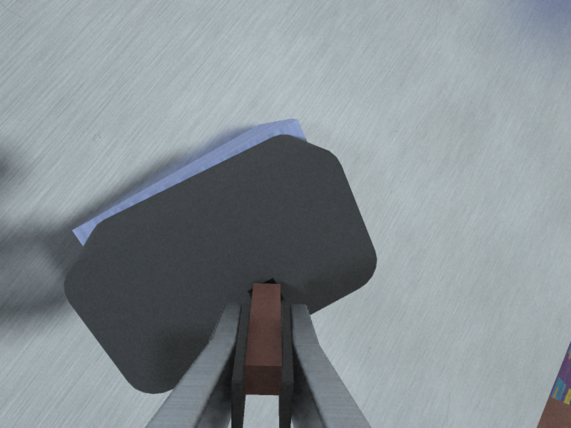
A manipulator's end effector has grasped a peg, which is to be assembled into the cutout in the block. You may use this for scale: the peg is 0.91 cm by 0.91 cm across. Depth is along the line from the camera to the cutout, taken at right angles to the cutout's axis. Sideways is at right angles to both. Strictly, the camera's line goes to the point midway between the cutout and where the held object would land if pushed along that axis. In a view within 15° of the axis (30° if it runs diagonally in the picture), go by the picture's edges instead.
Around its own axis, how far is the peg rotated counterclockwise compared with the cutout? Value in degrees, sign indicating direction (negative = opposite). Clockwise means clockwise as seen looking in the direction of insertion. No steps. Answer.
-27
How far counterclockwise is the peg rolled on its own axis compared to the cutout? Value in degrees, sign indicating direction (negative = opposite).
-27
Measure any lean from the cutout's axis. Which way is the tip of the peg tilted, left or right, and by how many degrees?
Right, 13 degrees
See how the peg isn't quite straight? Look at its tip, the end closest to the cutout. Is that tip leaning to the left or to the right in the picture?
Right
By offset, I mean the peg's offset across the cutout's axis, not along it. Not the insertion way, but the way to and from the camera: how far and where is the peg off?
1 mm too close to the camera
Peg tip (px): [266, 295]
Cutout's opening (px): [266, 295]
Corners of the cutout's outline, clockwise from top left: [248, 291], [273, 278], [284, 299], [259, 312]
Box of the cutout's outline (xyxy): [248, 278, 284, 312]
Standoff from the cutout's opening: 1 mm
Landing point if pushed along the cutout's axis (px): [265, 293]
